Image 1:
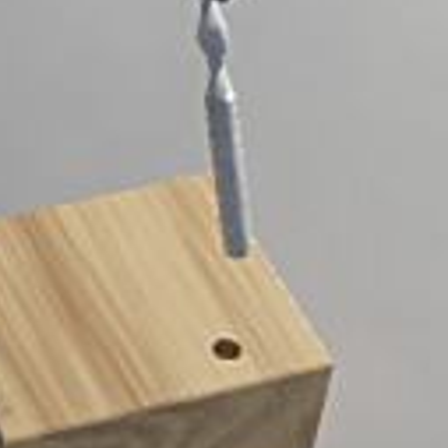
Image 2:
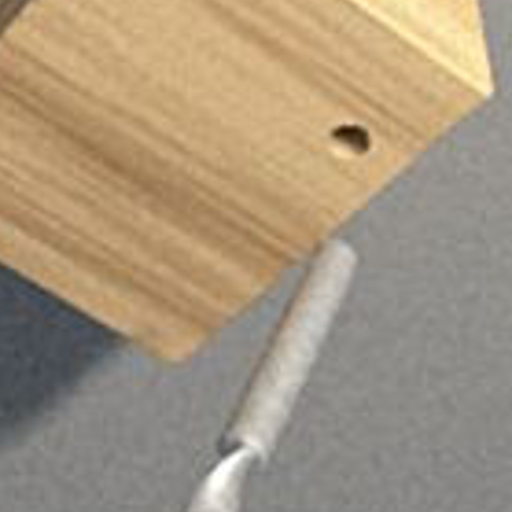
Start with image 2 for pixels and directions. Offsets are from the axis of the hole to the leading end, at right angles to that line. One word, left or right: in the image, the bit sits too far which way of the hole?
left
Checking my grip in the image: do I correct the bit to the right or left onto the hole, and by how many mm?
Right, 1.8 mm
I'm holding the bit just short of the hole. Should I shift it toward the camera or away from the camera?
I should shift it away from the camera.
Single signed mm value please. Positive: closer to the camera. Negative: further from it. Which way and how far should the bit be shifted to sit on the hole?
-1.4
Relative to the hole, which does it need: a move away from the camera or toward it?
away
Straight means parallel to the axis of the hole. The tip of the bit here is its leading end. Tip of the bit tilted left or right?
Right
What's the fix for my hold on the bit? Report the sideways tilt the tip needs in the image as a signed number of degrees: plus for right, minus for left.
-18.0°
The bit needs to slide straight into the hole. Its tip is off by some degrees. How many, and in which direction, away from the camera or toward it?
6.3 degrees, away from the camera.
